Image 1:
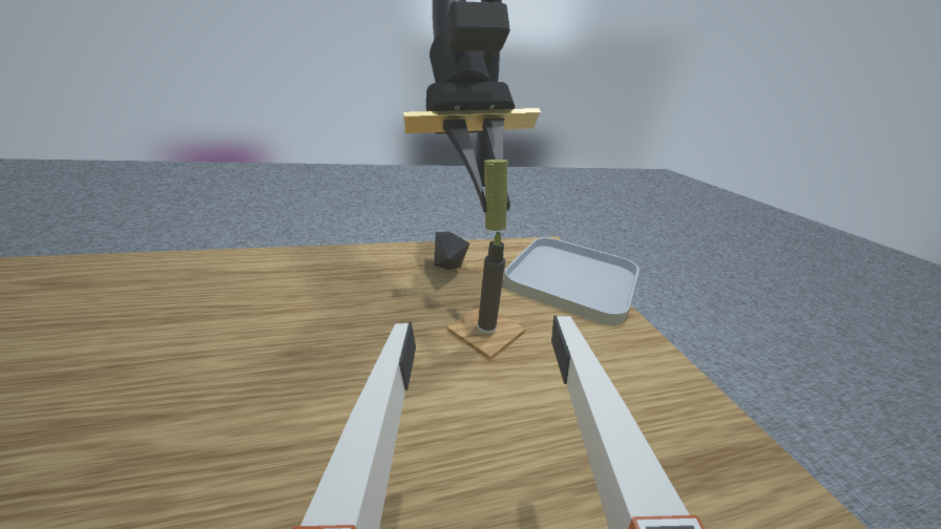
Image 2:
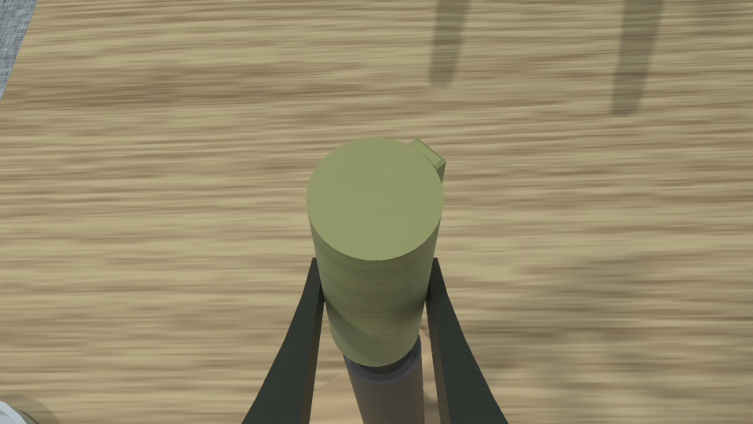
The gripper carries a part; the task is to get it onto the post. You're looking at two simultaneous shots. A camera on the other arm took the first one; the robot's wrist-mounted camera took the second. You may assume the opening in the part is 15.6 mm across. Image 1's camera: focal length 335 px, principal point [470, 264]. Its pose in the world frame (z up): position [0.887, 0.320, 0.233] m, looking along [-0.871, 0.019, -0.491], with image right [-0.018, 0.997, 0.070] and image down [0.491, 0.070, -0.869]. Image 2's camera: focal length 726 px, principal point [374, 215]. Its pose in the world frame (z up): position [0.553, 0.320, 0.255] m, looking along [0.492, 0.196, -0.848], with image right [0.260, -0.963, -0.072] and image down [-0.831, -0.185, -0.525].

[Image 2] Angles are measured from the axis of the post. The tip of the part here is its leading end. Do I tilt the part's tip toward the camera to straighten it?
Yes.
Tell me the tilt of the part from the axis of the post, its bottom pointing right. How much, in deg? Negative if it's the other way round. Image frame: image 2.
-3
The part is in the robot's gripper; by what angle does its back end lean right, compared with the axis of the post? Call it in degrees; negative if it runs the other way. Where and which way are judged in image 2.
+3
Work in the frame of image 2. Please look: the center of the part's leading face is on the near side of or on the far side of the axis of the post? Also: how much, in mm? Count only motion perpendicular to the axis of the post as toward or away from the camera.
Near side, 6 mm
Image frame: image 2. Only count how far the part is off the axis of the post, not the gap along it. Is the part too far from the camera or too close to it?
Too close to the camera, by 6 mm.
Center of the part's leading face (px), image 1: [495, 227]
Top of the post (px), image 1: [498, 233]
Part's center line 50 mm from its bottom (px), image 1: [496, 170]
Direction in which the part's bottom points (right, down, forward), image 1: [0.03, 0.91, 0.41]
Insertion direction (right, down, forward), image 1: [-0.07, 0.87, 0.49]
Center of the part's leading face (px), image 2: [374, 322]
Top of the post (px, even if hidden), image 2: [373, 299]
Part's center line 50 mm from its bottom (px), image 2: [374, 220]
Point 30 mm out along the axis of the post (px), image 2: [361, 228]
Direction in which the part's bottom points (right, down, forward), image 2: [0.00, 0.43, 0.90]
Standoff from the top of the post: 3 mm
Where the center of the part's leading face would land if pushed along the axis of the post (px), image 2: [375, 327]
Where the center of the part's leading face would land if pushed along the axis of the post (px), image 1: [495, 230]
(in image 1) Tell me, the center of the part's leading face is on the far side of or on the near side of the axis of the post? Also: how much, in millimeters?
Far side, 6 mm
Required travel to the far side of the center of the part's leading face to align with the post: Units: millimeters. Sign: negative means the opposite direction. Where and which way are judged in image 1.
-6
